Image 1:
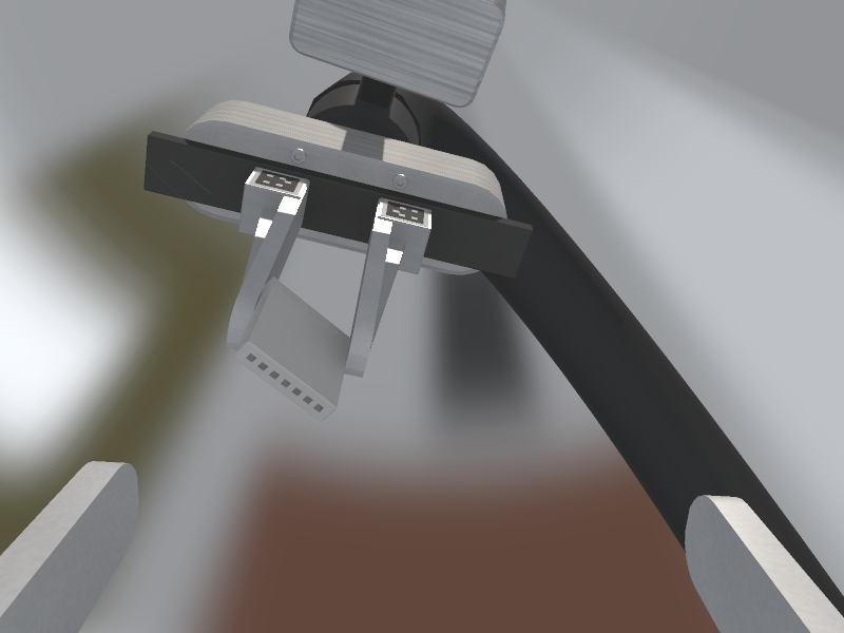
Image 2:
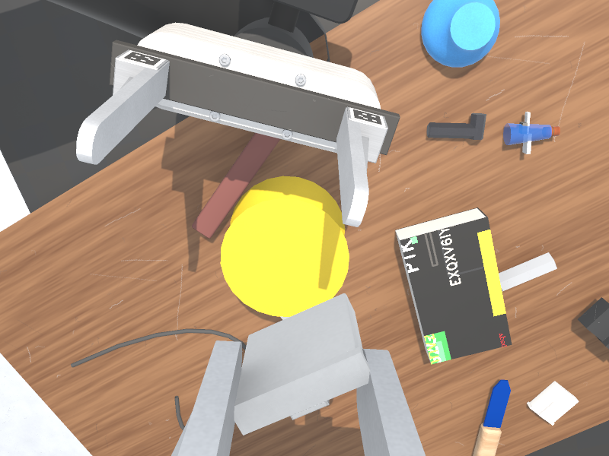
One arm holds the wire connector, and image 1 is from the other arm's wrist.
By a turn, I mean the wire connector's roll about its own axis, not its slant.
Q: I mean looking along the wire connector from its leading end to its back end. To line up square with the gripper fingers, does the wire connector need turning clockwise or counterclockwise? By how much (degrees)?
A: 30° counterclockwise
